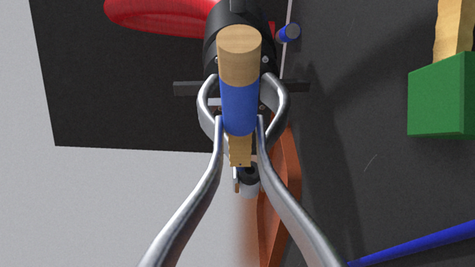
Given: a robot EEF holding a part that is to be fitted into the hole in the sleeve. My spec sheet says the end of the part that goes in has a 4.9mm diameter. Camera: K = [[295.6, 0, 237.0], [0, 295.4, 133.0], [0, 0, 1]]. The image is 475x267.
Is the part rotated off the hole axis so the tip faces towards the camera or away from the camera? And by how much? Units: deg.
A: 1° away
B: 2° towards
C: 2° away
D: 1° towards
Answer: C
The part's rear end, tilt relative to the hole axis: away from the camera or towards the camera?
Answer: towards
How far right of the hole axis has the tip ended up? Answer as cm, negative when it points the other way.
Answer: -0.5
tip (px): [240, 167]
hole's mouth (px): [250, 169]
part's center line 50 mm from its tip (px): [239, 103]
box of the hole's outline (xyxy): [244, 165, 255, 174]
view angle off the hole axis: 31°
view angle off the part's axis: 29°
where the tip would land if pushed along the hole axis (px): [240, 169]
